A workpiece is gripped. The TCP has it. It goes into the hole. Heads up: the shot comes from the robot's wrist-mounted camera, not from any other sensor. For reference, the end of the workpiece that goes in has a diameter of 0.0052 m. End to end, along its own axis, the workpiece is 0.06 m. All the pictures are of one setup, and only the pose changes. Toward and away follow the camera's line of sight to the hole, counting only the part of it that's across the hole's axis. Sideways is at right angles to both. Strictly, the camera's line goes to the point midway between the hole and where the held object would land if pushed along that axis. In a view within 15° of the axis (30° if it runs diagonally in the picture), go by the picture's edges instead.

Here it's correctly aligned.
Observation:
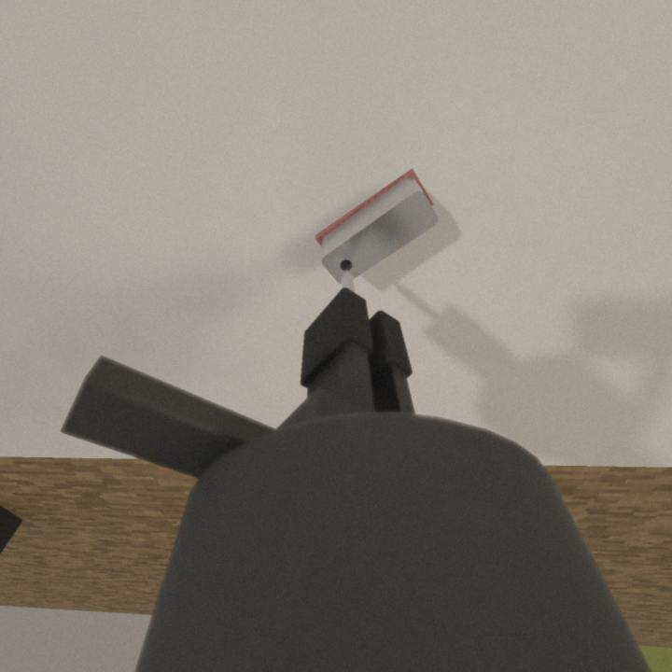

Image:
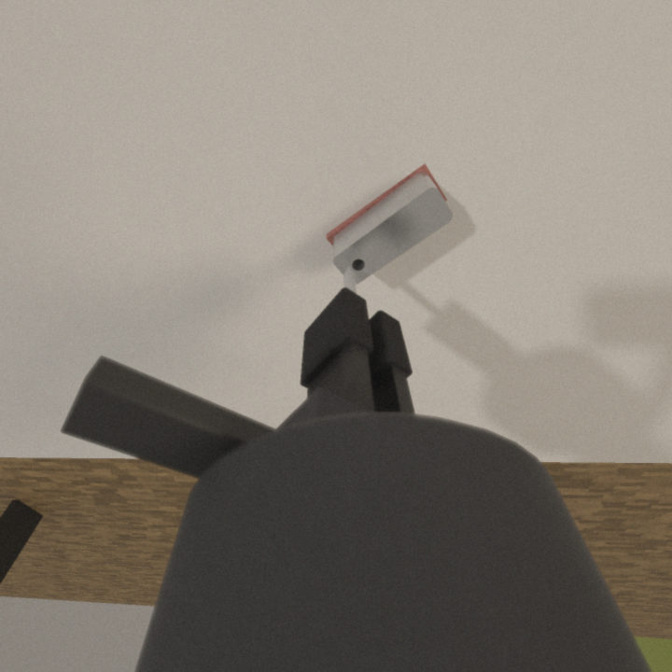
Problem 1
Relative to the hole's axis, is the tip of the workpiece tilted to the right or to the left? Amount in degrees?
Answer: Right, 1°
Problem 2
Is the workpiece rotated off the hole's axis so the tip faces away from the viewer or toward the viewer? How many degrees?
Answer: Toward, 1°
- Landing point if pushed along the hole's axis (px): (348, 265)
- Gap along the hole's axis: 2.0 mm

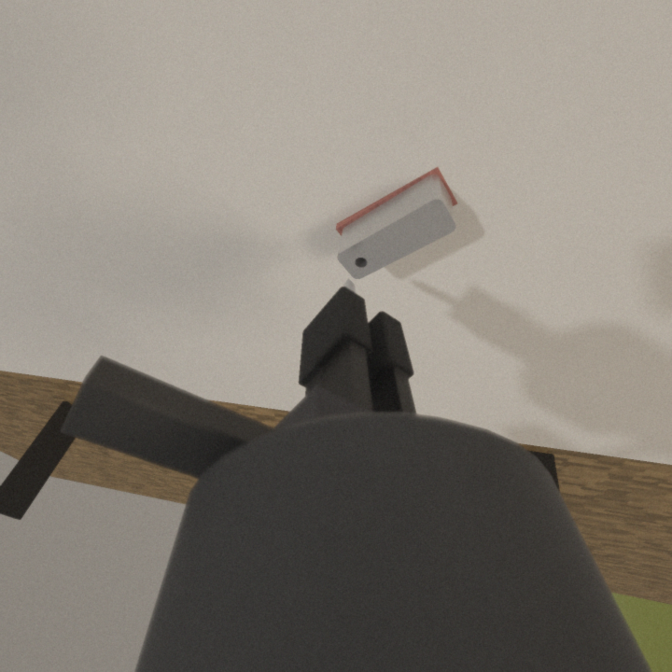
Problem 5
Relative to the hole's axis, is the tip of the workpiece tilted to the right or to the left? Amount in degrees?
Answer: Left, 6°
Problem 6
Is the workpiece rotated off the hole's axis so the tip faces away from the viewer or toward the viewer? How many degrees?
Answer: Away, 16°
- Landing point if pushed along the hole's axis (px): (350, 265)
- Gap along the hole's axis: 10.5 mm

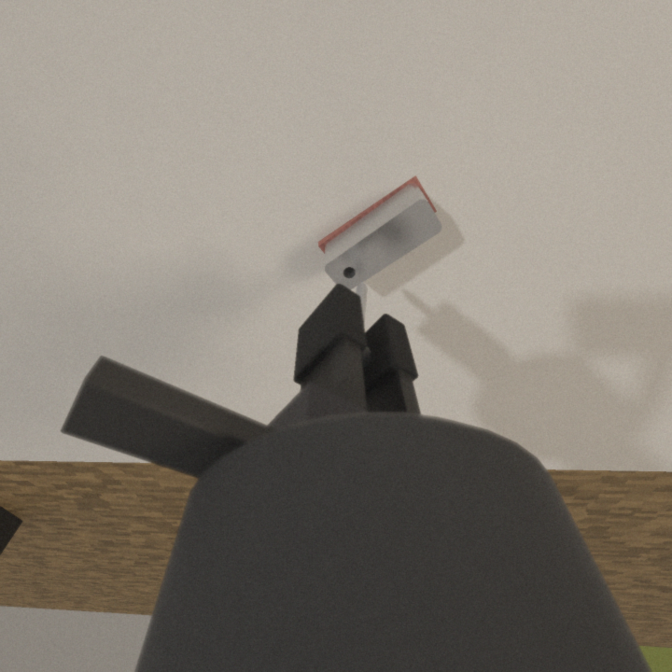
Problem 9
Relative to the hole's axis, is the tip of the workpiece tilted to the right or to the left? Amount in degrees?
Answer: Right, 7°
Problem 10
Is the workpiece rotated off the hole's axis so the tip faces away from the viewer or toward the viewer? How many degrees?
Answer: Away, 7°
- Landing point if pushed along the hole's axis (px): (362, 278)
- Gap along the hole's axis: 3.0 mm

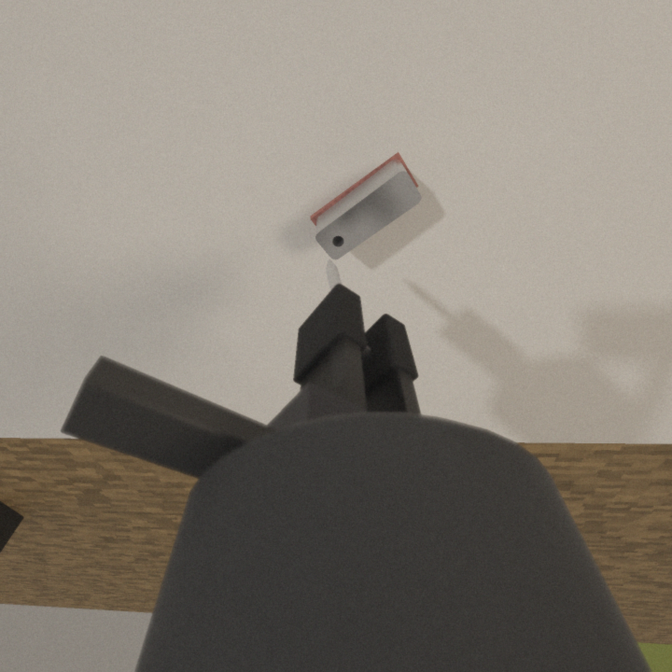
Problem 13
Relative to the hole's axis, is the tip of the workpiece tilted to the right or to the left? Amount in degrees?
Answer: Left, 8°
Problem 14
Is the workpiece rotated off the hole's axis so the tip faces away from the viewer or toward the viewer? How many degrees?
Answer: Toward, 6°
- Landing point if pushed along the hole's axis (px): (328, 234)
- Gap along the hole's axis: 27.6 mm

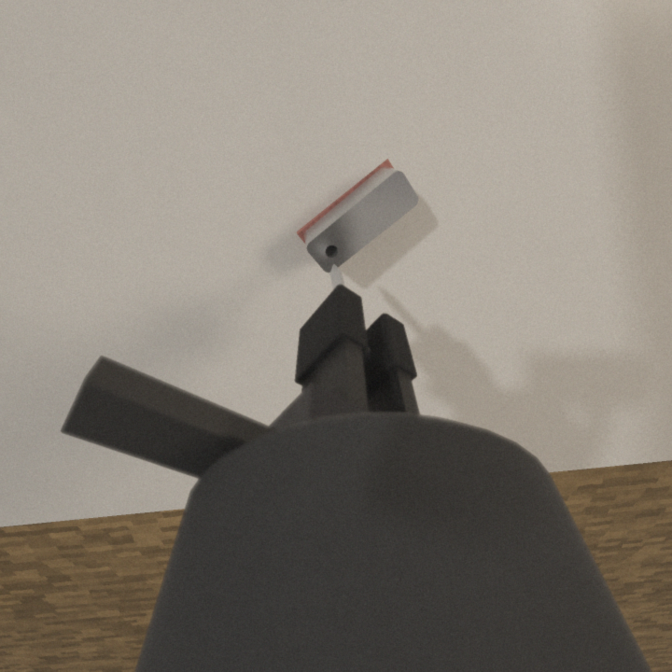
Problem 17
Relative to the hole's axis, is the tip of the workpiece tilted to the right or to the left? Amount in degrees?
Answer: Right, 5°
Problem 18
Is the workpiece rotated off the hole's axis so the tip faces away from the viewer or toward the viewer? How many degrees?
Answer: Toward, 10°
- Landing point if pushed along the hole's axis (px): (332, 259)
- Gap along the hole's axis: 7.8 mm

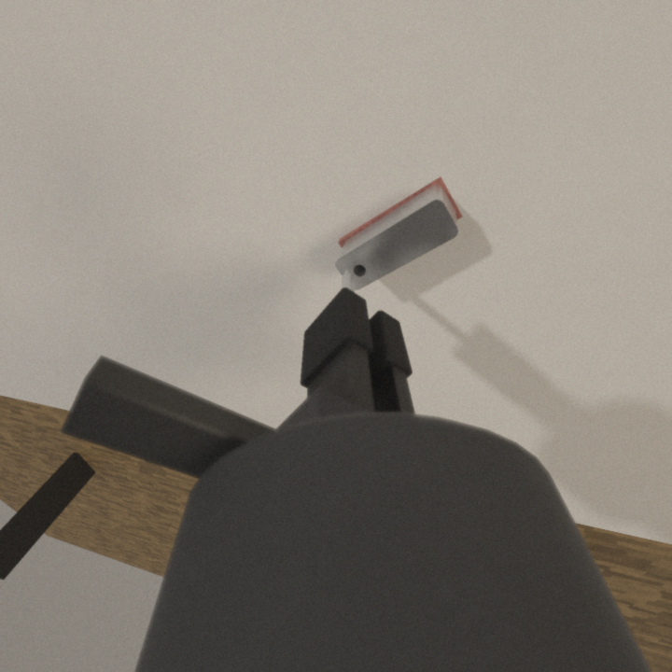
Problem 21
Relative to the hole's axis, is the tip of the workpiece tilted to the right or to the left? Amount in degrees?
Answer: Left, 13°
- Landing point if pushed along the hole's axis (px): (347, 269)
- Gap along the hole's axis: 1.3 mm

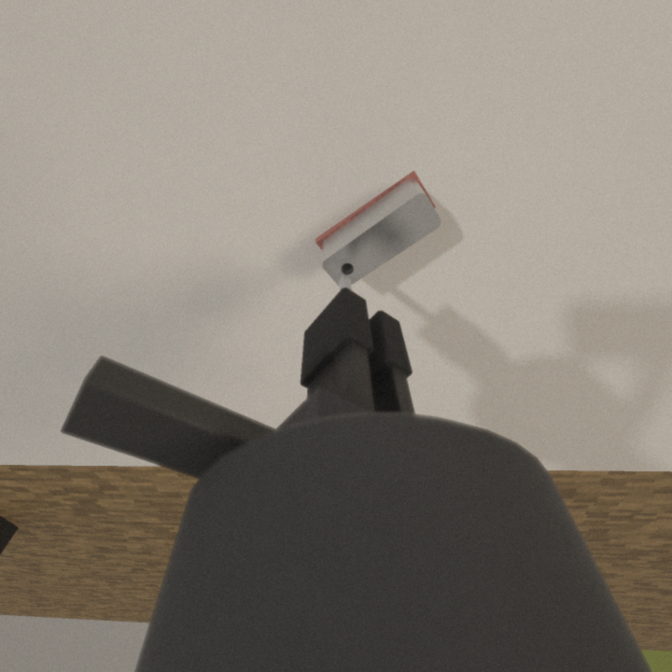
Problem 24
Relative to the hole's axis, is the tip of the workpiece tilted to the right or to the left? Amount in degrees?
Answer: Left, 2°
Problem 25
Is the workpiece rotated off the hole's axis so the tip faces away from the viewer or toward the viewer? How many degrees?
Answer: Away, 2°
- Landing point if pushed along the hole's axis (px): (343, 273)
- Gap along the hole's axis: 1.2 mm
